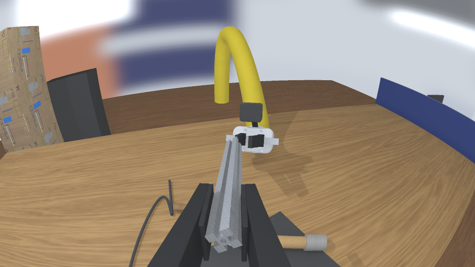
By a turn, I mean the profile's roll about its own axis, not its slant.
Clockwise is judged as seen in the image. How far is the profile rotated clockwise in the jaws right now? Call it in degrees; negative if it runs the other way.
-28

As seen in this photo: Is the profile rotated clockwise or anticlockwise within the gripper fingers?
anticlockwise
